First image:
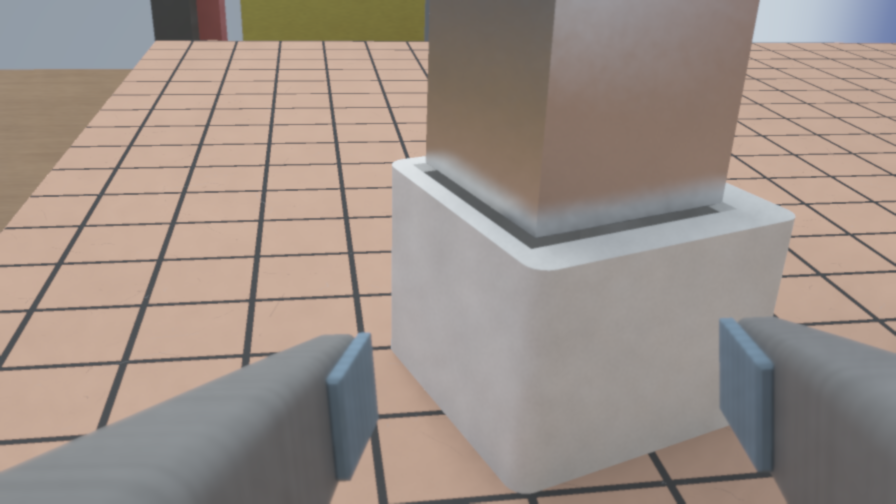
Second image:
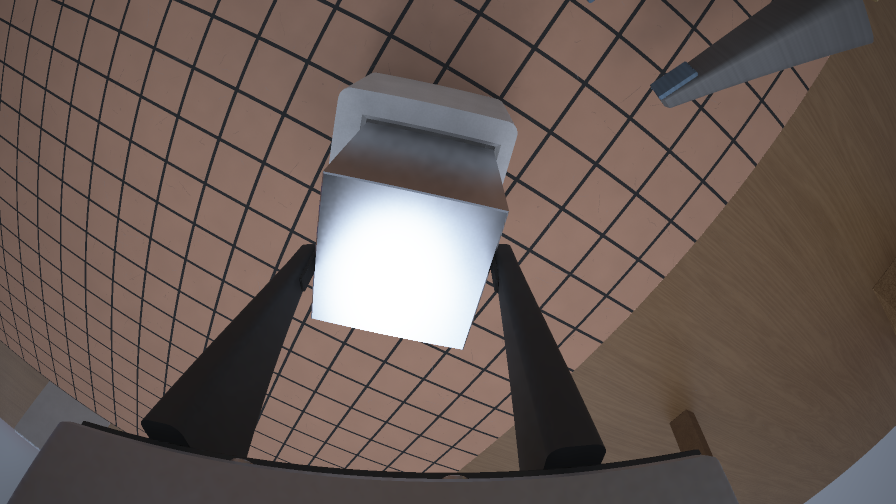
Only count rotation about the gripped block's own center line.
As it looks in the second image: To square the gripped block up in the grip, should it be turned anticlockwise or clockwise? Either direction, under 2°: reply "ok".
anticlockwise
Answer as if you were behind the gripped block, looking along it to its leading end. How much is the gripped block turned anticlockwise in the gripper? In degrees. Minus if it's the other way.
-13
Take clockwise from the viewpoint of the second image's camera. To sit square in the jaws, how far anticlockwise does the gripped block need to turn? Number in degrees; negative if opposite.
13
